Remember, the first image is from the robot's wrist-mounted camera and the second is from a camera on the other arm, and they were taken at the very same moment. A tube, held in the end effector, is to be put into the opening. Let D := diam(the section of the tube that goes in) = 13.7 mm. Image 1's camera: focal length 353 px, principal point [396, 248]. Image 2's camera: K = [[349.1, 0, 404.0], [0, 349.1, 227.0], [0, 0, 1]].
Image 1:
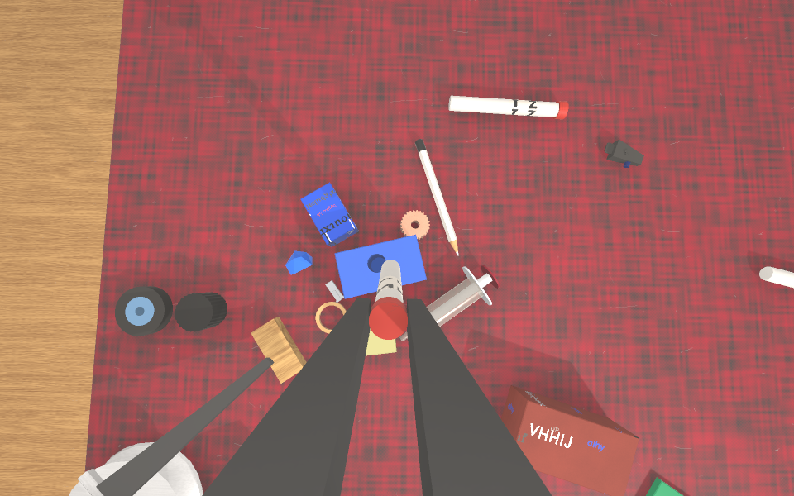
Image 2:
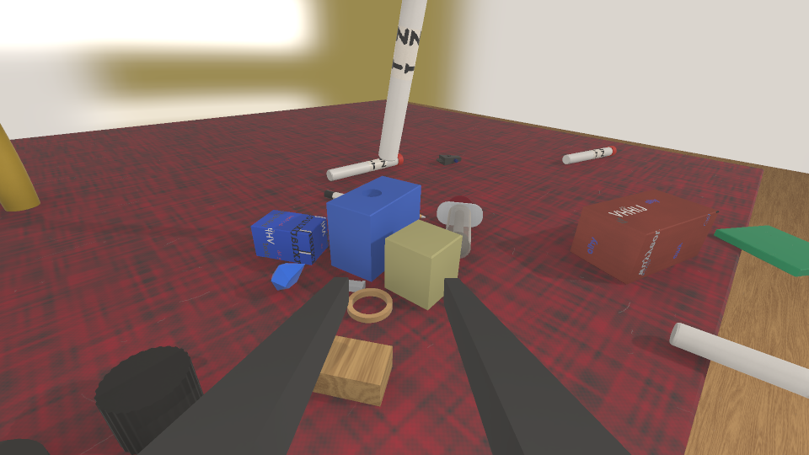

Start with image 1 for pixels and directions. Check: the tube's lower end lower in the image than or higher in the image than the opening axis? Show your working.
Leading end at [390, 268], opening at [376, 263]
Gap along the axis ≈ 26.3 mm
Pushed straight in, it lands at [391, 269]
Its miss has a component of 6.3 px down in the image
Scale that way ≈ 1.23 px/mm
Offset = 6.3 / 1.23 = 5.1 mm
Answer: Lower
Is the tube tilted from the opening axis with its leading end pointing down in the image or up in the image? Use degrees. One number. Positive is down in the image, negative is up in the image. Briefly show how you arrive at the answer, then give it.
Leading end at [390, 268]
50 mm back along its center line: [390, 284]
If it were straight, that would be at [390, 266]
The difference has a component of 18.6 px down in the image
At about 1.68 px/mm, that's 18.6 / 1.68 = 11.1 mm
Its tail end leans asin(11.1 / 50) = 13° that way, so its leading end points up in the image
Answer: -13
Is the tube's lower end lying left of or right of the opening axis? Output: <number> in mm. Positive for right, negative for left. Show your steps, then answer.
Leading end at [390, 268], opening at [376, 263]
Gap along the axis ≈ 26.3 mm
Pushed straight in, it lands at [391, 269]
Its miss has a component of 14.2 px right
Scale that way ≈ 1.23 px/mm
Offset = 14.2 / 1.23 = 11.5 mm
Answer: 11.5
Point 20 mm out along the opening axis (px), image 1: [375, 262]
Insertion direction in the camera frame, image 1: [-0.01, 0.09, 1.00]
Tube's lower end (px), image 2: [387, 157]
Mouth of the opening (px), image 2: [371, 192]
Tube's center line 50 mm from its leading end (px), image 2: [399, 86]
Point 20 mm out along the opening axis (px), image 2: [371, 167]
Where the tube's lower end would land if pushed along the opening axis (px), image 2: [387, 191]
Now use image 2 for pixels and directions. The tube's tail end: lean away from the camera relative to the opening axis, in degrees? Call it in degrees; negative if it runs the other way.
-10
